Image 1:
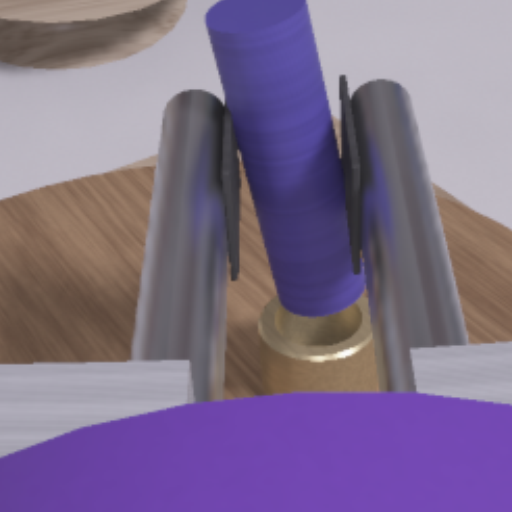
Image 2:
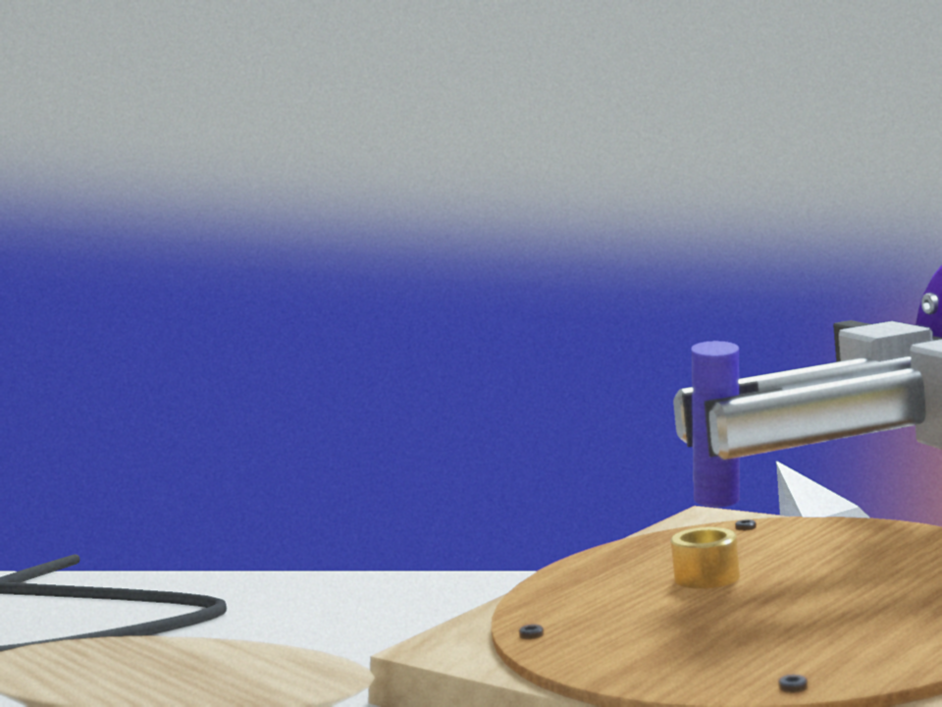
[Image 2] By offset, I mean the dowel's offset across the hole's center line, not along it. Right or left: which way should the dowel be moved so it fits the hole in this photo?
left
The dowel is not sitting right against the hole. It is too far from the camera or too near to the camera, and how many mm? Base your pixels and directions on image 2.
Too far from the camera, by 2.0 mm.
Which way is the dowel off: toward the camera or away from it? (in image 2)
Away from the camera, 2.0 mm.
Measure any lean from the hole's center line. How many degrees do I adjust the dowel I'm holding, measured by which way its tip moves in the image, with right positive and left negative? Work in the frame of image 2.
4°
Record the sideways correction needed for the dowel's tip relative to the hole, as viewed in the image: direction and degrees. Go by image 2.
Right, 4°
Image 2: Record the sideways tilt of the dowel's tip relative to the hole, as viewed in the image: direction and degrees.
Left, 4°
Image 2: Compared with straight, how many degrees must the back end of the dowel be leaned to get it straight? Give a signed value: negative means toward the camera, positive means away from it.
+8°
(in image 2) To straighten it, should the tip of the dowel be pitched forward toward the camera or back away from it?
The tip should be pitched forward toward the camera.
